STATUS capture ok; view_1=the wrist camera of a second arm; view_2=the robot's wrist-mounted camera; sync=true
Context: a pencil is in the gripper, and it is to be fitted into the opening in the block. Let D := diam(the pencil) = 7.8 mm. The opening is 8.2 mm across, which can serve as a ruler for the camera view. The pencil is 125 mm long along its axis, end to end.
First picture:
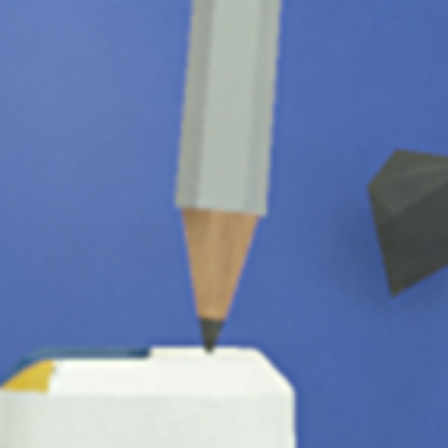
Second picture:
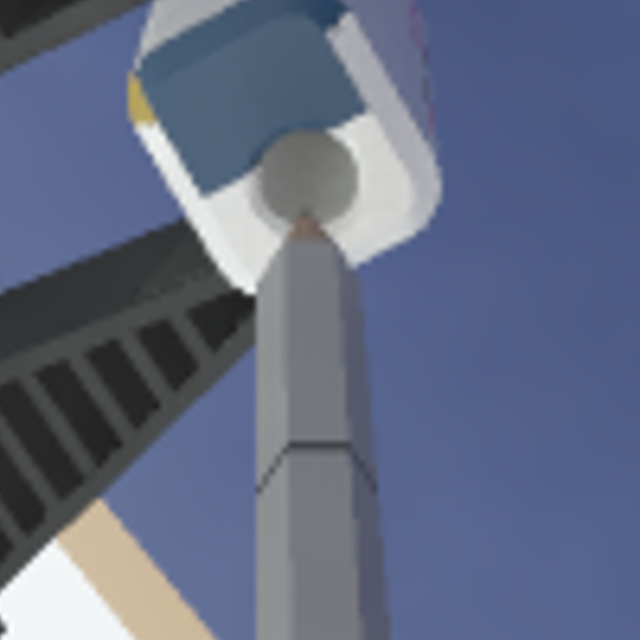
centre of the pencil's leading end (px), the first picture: (208, 353)
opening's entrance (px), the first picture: (183, 354)
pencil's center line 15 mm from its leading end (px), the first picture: (223, 172)
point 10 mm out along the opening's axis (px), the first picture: (182, 233)
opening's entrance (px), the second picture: (308, 182)
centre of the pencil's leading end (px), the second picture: (306, 213)
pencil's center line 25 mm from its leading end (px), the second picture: (312, 368)
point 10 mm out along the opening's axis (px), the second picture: (305, 227)
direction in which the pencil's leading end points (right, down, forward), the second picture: [-0.03, -0.26, 0.96]
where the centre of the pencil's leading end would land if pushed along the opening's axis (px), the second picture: (306, 212)
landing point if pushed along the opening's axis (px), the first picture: (208, 355)
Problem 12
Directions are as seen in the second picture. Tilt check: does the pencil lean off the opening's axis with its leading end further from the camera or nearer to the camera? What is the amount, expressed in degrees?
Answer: 5° nearer
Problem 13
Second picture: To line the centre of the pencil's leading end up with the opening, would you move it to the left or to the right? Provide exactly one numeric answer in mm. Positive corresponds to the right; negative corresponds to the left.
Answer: 0.0
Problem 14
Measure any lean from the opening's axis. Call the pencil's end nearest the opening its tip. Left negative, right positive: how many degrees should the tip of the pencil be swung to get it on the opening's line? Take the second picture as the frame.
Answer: 3°
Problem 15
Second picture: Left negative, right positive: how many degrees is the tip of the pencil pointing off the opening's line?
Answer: -3°
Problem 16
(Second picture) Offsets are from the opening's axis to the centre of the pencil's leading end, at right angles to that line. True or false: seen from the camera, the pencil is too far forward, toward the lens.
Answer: False
